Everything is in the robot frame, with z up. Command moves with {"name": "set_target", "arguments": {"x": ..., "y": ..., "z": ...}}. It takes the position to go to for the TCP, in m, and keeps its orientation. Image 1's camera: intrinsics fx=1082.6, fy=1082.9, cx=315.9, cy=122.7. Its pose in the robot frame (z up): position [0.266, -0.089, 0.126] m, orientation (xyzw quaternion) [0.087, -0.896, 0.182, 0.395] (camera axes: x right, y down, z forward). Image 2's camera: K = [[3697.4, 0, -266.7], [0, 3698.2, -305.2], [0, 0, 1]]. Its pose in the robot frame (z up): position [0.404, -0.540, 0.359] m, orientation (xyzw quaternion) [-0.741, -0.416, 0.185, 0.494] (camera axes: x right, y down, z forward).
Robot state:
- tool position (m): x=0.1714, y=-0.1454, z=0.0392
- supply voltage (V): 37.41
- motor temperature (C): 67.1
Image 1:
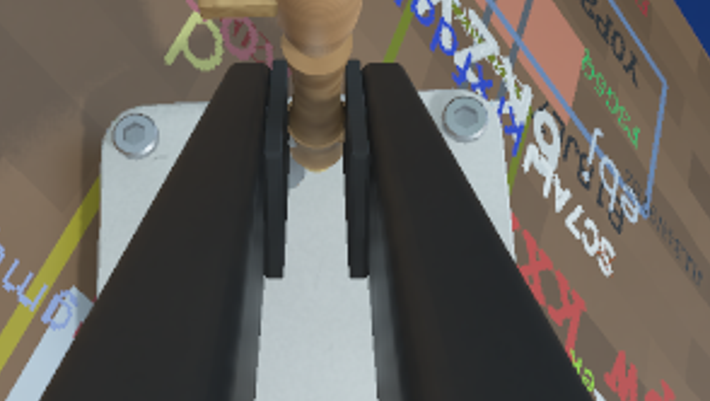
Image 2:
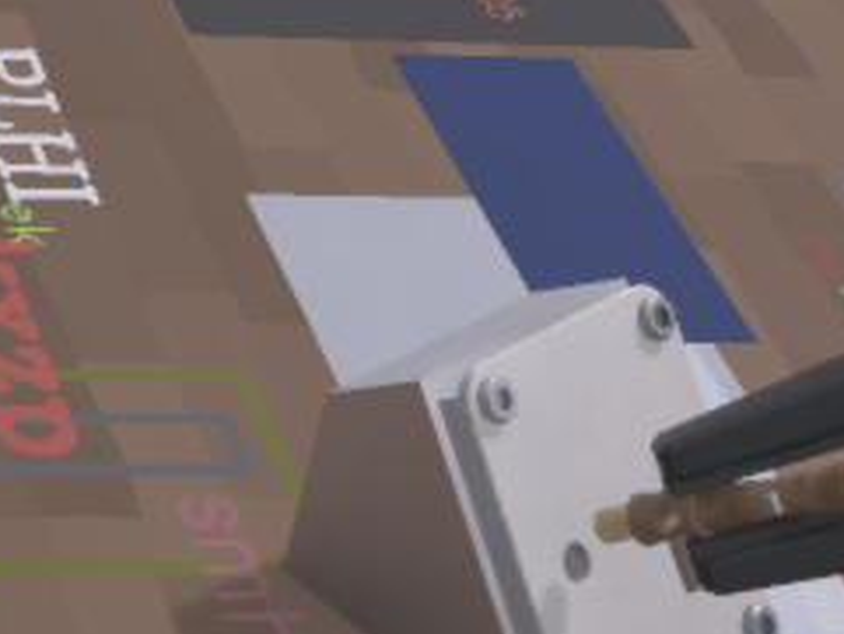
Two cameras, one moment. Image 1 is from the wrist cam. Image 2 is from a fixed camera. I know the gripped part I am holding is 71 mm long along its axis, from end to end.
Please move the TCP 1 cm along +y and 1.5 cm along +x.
{"name": "set_target", "arguments": {"x": 0.1864, "y": -0.1354, "z": 0.0392}}
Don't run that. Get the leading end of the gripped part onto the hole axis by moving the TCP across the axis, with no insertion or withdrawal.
{"name": "set_target", "arguments": {"x": 0.1746, "y": -0.1455, "z": 0.0354}}
